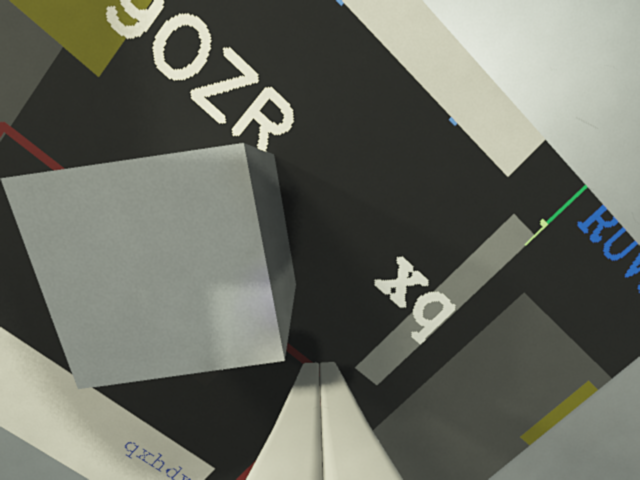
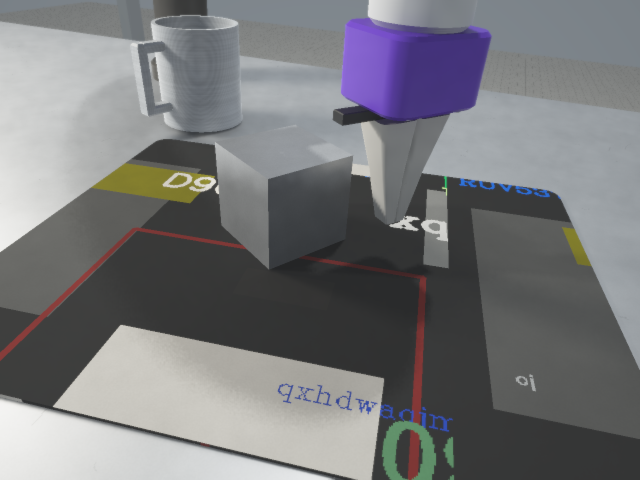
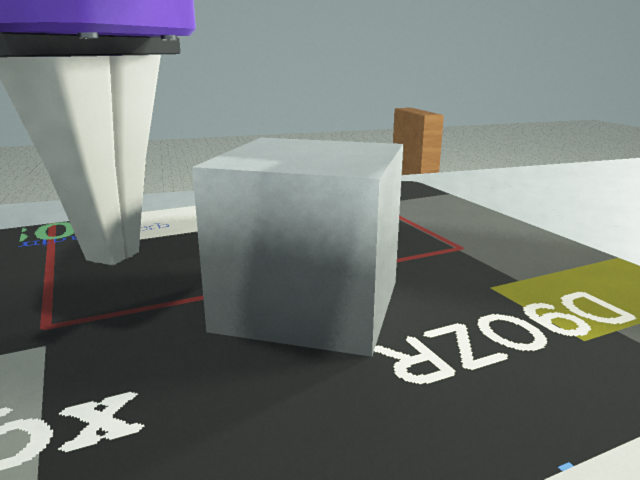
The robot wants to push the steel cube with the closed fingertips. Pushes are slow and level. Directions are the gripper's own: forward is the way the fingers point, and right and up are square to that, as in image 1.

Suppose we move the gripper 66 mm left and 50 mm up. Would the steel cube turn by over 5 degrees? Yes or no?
Yes
